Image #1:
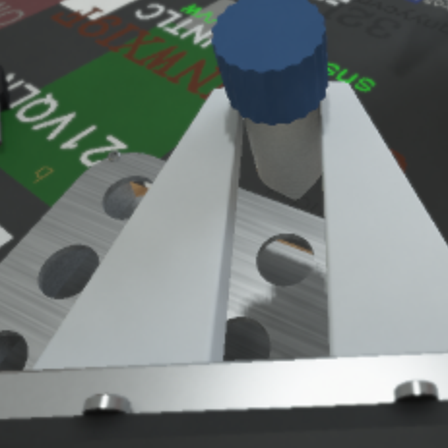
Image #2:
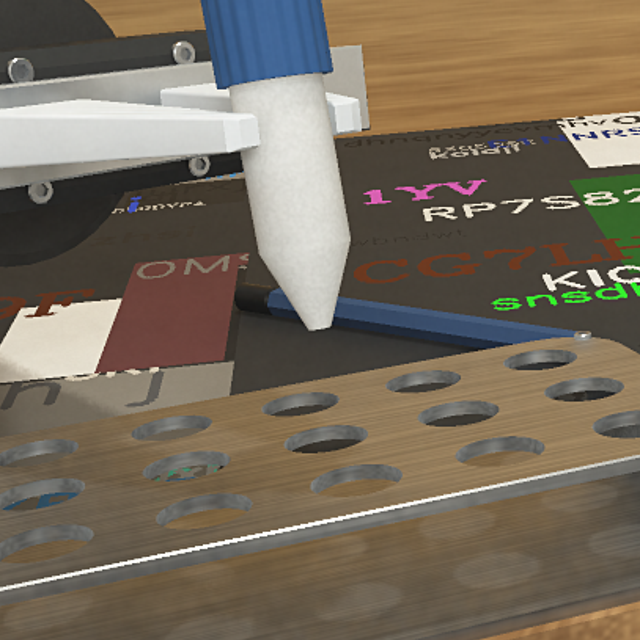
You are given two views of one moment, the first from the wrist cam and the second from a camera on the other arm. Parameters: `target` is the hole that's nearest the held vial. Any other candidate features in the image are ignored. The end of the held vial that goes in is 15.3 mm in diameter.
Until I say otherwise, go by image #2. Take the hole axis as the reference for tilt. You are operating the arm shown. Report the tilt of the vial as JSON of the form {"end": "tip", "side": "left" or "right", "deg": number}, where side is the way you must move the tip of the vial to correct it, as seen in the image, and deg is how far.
{"end": "tip", "side": "left", "deg": 2}

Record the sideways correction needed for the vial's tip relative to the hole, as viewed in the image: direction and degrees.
Left, 2°

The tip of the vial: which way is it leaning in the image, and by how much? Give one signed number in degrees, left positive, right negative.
-2°

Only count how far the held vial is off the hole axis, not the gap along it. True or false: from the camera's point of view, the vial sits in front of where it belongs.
True

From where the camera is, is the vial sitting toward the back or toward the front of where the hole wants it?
front

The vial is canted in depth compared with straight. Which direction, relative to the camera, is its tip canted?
Toward the camera

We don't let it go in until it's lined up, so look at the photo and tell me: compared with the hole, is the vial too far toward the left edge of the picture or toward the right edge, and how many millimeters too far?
Toward the left edge, 3 mm

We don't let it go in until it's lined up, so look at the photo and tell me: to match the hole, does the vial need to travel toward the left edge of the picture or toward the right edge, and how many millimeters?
Toward the right edge, 3 mm
